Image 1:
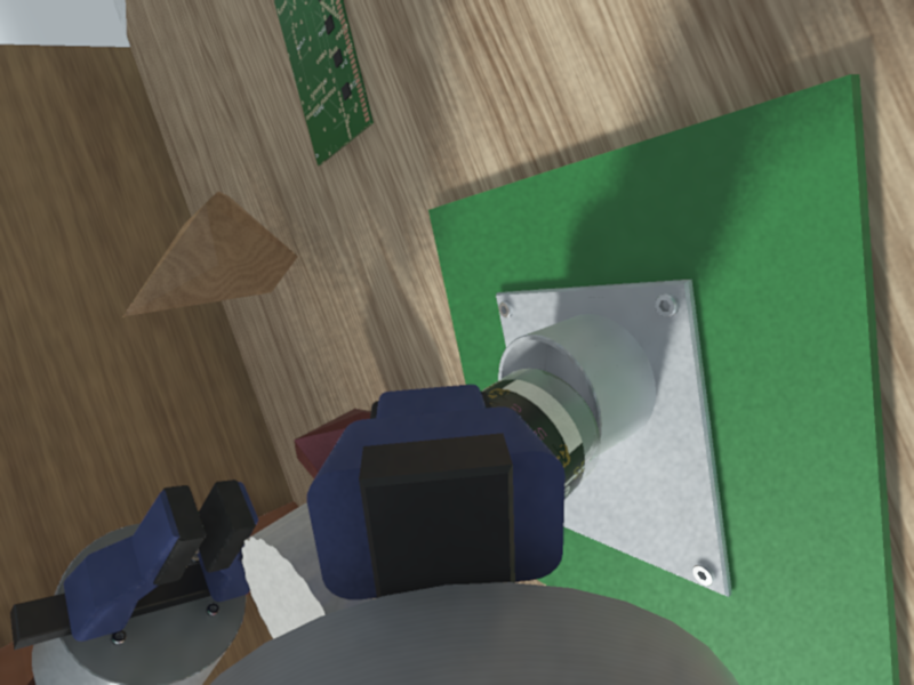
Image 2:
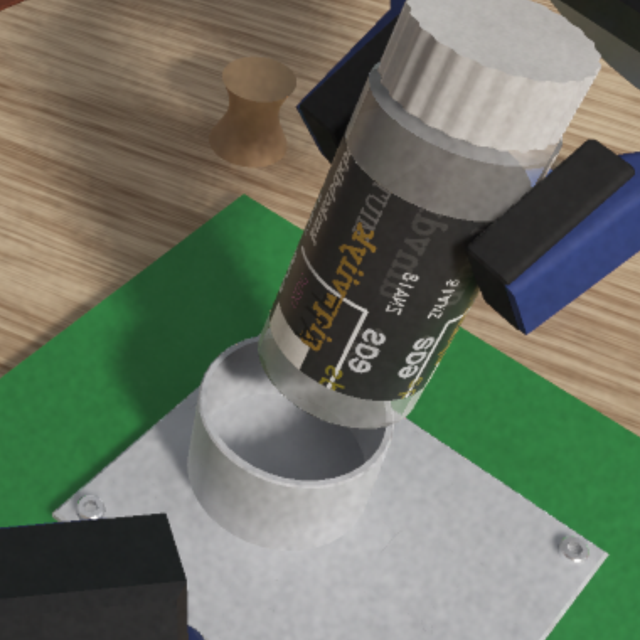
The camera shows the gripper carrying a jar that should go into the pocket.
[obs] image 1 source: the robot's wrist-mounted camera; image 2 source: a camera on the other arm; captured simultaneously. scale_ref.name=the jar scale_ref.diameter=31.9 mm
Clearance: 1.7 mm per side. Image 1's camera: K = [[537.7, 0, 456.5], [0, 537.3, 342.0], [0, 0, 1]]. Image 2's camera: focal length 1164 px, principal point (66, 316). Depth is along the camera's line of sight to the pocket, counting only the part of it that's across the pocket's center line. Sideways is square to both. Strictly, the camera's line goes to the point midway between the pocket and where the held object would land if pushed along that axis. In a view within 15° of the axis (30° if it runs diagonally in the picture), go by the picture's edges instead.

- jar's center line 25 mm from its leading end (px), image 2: (381, 277)
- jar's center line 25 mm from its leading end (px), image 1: (486, 470)
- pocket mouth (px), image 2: (296, 405)
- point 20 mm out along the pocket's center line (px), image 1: (488, 428)
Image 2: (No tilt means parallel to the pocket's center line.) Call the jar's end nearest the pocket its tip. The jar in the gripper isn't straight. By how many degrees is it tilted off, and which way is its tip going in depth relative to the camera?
9°, tip toward the camera
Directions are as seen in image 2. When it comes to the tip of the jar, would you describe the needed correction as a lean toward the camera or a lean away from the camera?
Away
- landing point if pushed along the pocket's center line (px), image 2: (327, 393)
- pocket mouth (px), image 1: (544, 402)
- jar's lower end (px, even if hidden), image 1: (547, 423)
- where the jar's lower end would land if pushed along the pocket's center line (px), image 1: (564, 415)
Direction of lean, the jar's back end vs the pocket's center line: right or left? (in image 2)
right
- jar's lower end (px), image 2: (334, 373)
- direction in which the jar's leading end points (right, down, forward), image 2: [-0.19, 0.73, 0.66]
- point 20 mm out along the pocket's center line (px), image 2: (314, 339)
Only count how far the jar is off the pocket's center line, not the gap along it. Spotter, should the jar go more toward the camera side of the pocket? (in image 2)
Yes
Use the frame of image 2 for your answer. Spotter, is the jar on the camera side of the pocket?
No
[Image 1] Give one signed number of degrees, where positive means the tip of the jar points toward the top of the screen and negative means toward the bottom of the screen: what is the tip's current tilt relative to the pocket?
7
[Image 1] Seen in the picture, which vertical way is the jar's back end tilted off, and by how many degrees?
Down, 7°
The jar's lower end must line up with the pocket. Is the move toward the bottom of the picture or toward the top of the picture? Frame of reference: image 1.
up
